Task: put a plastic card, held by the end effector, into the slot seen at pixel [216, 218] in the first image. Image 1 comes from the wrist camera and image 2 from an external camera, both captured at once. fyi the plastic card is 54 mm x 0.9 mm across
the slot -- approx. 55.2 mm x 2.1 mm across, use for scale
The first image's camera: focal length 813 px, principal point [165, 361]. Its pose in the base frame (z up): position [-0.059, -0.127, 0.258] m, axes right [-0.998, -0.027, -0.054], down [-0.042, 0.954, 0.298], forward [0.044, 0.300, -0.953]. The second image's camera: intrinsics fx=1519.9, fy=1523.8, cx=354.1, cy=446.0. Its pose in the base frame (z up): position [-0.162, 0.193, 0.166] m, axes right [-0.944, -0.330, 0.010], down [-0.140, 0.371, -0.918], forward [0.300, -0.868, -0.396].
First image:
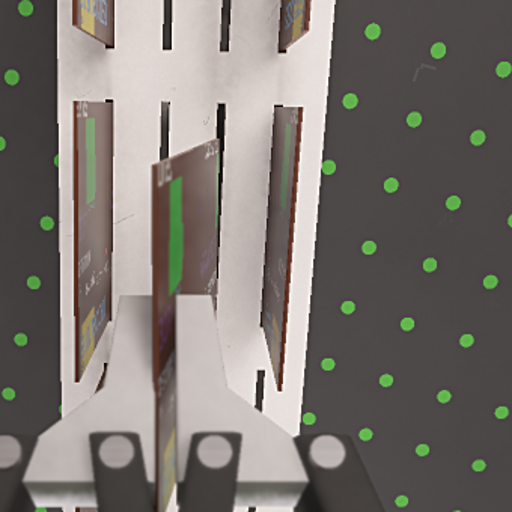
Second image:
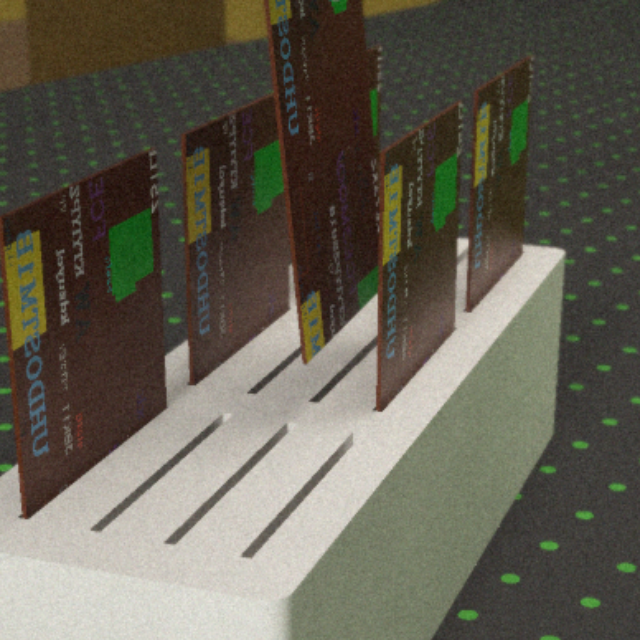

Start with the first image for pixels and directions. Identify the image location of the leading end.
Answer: [215, 254]
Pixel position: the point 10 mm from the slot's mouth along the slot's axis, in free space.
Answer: [216, 224]
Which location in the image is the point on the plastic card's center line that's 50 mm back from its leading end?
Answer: [188, 302]
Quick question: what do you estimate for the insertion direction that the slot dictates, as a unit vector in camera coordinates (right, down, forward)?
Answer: [0.05, -0.30, 0.95]
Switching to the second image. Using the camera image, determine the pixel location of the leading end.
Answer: [347, 321]
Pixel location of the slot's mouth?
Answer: [358, 358]
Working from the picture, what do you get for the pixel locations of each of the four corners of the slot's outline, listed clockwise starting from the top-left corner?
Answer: [308, 401], [392, 319], [401, 320], [318, 402]
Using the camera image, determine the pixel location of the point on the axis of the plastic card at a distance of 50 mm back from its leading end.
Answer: [324, 79]
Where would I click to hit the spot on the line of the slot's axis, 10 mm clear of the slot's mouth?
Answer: [358, 314]
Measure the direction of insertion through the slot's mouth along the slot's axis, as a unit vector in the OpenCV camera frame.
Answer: [-0.01, 0.92, 0.40]
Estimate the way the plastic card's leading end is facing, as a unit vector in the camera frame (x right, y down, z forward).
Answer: [0.09, 0.92, 0.37]
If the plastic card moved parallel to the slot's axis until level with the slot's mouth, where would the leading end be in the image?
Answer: [347, 369]
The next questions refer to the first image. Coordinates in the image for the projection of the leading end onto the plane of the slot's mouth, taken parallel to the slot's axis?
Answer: [215, 247]
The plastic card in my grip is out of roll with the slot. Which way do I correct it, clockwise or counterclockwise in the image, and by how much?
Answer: Clockwise, by 2°.
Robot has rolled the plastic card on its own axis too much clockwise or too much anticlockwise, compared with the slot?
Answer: anticlockwise
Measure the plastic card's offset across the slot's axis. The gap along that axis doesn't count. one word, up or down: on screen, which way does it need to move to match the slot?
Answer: up
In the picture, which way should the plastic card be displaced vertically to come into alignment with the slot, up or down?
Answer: Up
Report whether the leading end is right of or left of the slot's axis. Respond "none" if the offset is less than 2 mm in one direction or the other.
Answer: none
